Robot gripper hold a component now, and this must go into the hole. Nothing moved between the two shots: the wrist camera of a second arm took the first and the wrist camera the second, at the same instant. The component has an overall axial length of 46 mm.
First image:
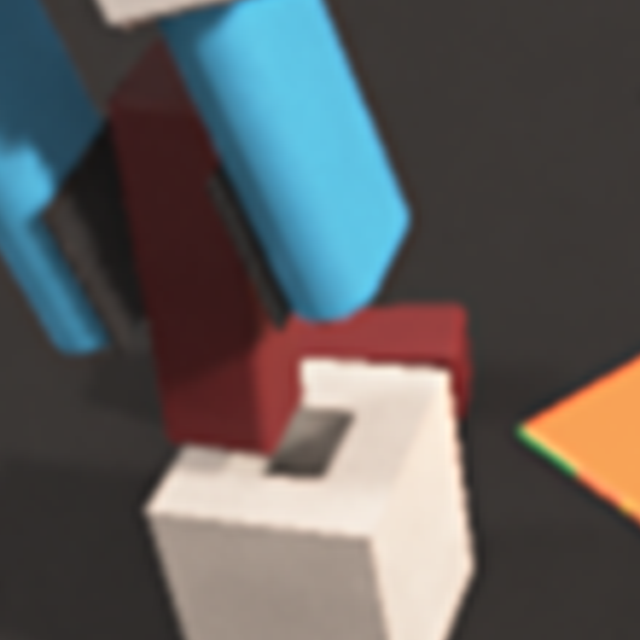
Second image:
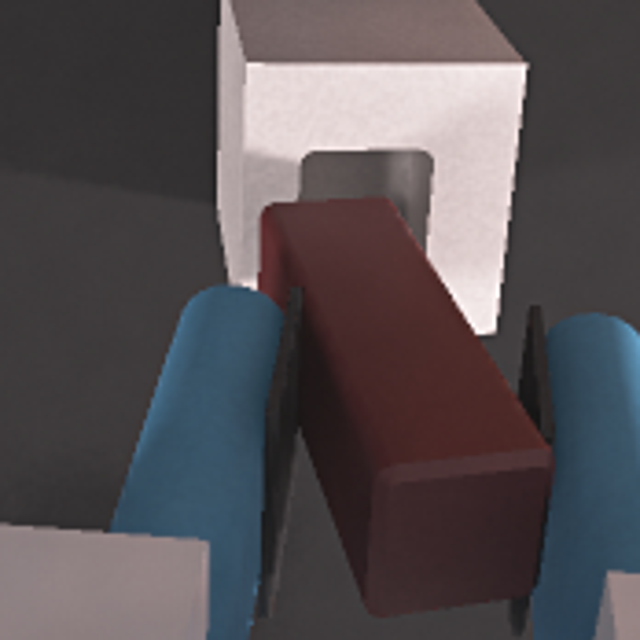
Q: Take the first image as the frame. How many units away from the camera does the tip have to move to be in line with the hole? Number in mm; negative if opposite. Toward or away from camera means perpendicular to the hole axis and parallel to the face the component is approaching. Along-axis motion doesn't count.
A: 0.2
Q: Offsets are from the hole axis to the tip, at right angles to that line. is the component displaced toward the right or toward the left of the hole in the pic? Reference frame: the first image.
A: toward the left
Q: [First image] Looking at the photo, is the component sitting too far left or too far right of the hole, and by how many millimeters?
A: Too far left, 5.6 mm
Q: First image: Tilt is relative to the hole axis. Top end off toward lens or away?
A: toward
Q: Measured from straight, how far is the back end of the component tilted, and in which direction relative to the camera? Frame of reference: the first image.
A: 2°, toward the camera
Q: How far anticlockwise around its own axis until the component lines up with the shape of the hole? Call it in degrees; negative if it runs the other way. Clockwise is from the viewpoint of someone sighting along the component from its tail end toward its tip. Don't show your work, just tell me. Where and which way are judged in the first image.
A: 0
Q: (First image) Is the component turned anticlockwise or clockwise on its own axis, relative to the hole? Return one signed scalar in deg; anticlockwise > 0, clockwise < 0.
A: 0
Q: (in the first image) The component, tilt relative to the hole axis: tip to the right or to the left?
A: left
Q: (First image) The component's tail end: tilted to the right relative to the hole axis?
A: yes
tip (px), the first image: (237, 421)
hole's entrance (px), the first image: (288, 440)
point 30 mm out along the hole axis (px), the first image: (244, 233)
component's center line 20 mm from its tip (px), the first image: (218, 284)
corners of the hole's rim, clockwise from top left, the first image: (256, 400), (359, 410), (323, 482), (216, 470)
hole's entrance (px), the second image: (364, 211)
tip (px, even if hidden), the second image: (323, 257)
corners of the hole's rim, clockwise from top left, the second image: (300, 150), (435, 149), (424, 268), (295, 272)
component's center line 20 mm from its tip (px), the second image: (372, 357)
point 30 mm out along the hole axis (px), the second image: (422, 361)
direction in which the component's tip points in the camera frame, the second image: [-0.27, -0.43, 0.86]
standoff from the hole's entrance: 4.7 mm
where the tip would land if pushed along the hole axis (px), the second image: (317, 236)
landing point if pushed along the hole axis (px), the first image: (245, 450)
